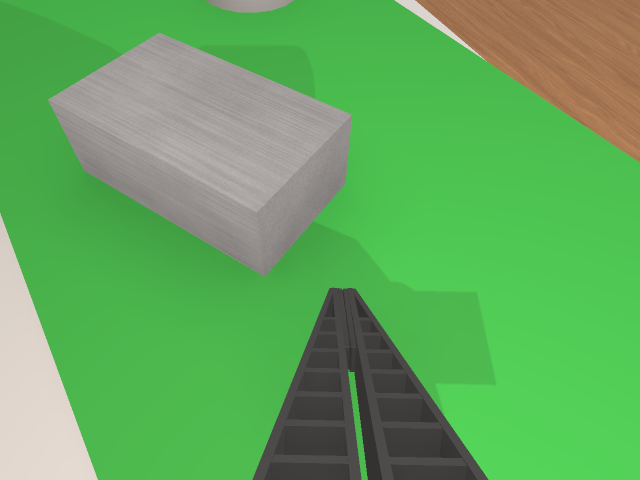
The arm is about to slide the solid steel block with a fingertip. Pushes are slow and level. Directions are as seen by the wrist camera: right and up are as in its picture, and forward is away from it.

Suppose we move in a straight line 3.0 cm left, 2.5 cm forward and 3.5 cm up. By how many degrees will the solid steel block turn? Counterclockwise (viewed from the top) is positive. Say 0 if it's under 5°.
0
